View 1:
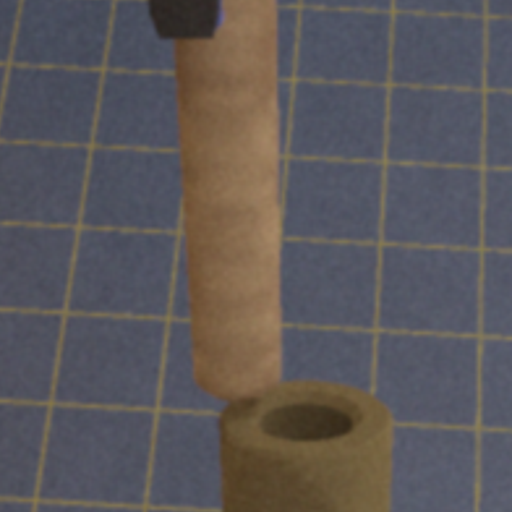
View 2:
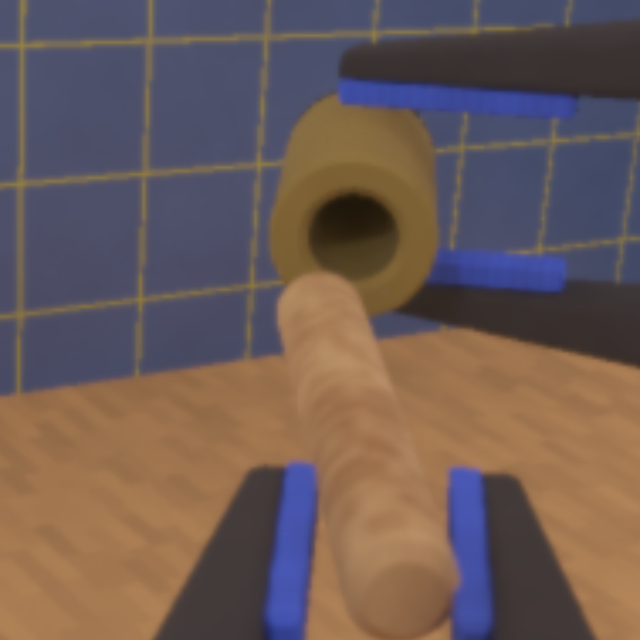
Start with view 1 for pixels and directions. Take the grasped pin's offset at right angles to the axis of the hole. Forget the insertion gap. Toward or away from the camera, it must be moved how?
Toward the camera

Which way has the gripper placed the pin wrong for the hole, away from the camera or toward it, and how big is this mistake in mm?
Away from the camera, 3.0 mm.

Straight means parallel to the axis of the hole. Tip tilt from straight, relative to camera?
8.7° away from the camera.

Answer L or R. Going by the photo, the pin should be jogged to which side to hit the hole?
R

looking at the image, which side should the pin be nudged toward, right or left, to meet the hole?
right

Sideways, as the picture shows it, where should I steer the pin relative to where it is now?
Further right
